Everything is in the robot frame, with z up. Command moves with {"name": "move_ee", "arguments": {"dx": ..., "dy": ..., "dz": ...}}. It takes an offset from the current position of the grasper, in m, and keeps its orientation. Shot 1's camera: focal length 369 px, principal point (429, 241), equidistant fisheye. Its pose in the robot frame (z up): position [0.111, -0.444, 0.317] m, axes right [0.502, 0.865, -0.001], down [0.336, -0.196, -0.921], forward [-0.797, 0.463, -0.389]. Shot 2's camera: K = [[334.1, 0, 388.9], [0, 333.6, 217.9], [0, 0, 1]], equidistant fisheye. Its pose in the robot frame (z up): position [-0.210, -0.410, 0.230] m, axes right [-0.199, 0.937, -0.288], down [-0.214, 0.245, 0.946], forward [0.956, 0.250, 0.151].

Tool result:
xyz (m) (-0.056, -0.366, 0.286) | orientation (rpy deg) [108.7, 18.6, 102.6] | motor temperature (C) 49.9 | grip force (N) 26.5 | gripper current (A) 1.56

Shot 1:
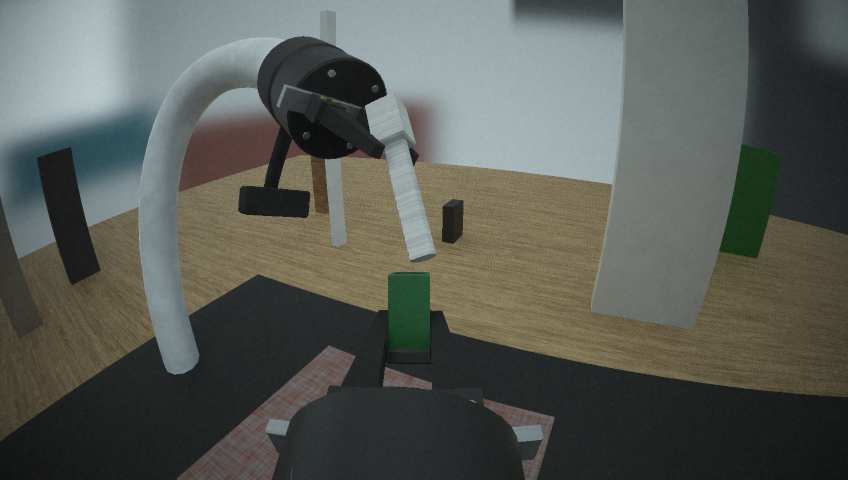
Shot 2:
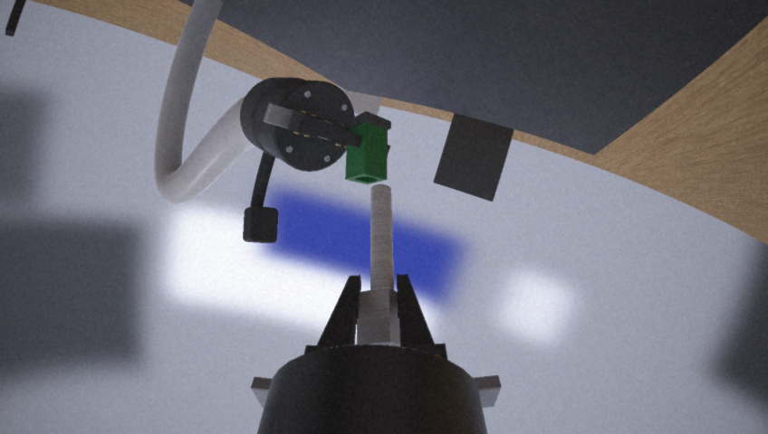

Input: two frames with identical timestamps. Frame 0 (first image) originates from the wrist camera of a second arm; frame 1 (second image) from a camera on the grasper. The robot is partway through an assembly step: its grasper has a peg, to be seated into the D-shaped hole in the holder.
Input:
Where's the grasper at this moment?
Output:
(-0.056, -0.366, 0.286)
